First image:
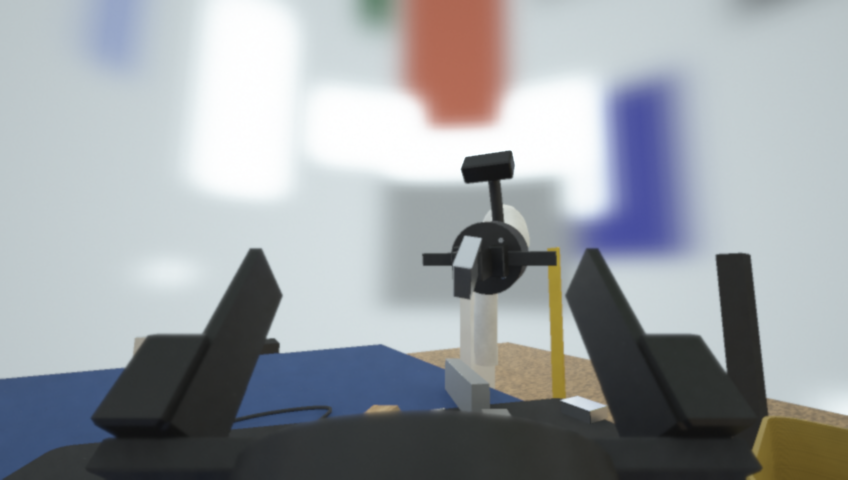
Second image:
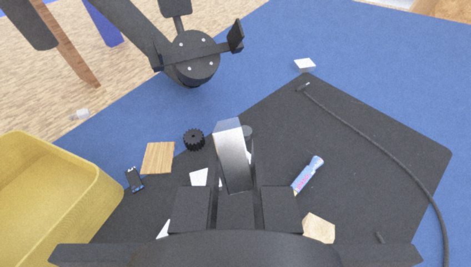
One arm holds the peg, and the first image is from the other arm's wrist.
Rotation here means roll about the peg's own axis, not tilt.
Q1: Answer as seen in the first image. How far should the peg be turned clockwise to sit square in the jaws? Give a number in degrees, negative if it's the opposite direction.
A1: -13
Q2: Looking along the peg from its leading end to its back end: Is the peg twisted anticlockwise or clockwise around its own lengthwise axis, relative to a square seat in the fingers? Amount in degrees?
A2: 13° clockwise
